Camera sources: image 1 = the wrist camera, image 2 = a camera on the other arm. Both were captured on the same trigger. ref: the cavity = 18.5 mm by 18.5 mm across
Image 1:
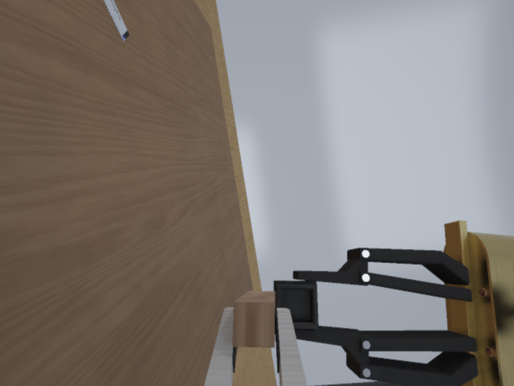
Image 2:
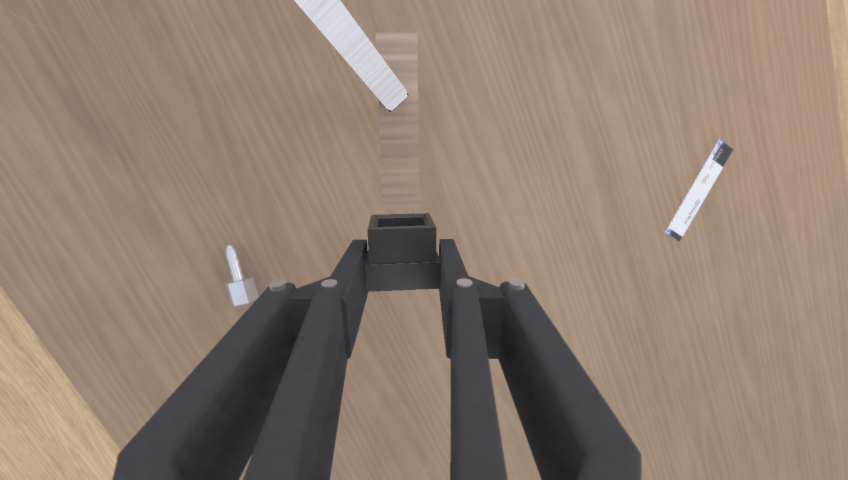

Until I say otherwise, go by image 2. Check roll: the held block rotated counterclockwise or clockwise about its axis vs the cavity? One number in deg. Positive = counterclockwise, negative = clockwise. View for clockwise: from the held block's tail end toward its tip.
0.0
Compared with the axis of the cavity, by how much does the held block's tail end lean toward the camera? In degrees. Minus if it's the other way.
0.0
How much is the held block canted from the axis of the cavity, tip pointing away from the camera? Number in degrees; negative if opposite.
0.0
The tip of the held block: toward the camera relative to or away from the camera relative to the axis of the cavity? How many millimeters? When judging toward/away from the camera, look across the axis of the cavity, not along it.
21.0 mm away
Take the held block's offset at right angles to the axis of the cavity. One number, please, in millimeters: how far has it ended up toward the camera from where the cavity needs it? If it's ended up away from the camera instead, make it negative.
-21.0 mm
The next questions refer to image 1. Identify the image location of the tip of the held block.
(261, 304)
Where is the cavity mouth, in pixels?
(296, 306)
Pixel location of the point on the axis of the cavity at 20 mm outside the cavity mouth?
(299, 310)
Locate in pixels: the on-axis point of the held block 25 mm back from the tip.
(259, 310)
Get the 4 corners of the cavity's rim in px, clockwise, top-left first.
(281, 289), (311, 290), (313, 323), (281, 322)
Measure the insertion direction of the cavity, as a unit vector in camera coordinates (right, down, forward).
[0.06, 0.26, 0.96]
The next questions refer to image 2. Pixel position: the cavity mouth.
(401, 220)
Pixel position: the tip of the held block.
(401, 206)
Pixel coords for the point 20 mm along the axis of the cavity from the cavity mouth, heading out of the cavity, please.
(399, 168)
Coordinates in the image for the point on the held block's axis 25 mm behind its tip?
(399, 149)
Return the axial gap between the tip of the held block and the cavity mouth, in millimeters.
1.6
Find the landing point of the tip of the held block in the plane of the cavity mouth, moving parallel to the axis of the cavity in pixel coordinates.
(401, 210)
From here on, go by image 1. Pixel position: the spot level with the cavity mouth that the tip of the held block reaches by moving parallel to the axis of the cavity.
(261, 304)
